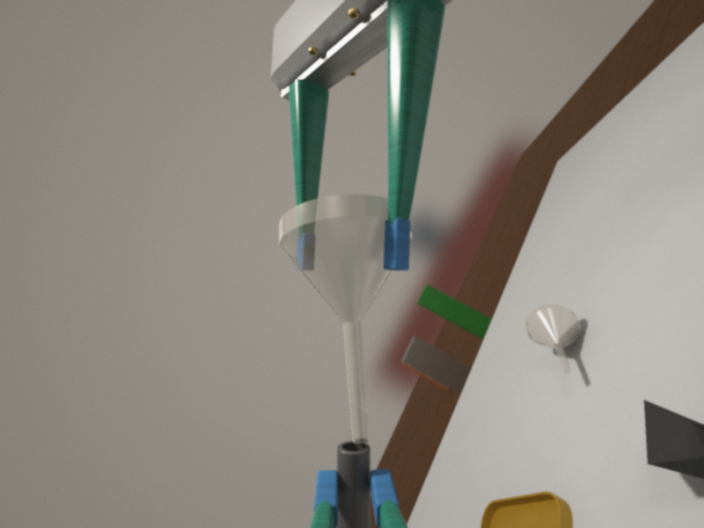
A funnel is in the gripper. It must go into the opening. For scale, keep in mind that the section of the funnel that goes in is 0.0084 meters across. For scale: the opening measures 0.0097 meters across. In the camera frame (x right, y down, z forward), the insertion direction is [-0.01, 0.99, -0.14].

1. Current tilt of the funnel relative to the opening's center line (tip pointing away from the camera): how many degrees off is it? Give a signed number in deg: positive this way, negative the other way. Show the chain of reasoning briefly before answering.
If it were straight, the funnel would be seen about 70° from end-on
It's seen about 79° from end-on
Its back end leans 79 - 70 = 9° away from the camera, so its tip points toward the camera
Answer: -9
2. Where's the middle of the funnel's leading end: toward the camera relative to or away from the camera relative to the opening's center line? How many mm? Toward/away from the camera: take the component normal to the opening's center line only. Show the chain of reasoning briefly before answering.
Tip at (360, 441), opening at (353, 446)
Gap along the axis ≈ 1.6 mm
Pushed straight in, it lands at (360, 445)
Its miss has a component of 1.0 px away from the camera
Scale that way ≈ 0.94 px/mm
Offset = 1.0 / 0.94 = 1.1 mm
Answer: Away, 1.1 mm
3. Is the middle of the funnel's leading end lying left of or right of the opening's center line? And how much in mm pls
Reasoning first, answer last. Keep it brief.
Tip at (360, 441), opening at (353, 446)
Gap along the axis ≈ 1.6 mm
Pushed straight in, it lands at (360, 445)
Its miss has a component of 7.2 px right
Scale that way ≈ 2.4 px/mm
Offset = 7.2 / 2.4 = 3.0 mm
Answer: Right, 3.0 mm
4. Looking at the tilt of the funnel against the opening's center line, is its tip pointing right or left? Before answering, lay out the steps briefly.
Tip at (360, 441)
50 mm back along its center line: (351, 322)
If it were straight, that would be at (360, 320)
The difference has a component of 9.0 px left
At about 2.22 px/mm, that's 9.0 / 2.22 = 4.1 mm
Its back end leans asin(4.1 / 50) = 5° that way, so its tip points right
Answer: Right
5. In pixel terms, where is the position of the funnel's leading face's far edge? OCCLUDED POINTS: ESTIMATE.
(360, 440)
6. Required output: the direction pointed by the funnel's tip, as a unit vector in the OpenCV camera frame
[0.07, 0.95, -0.29]
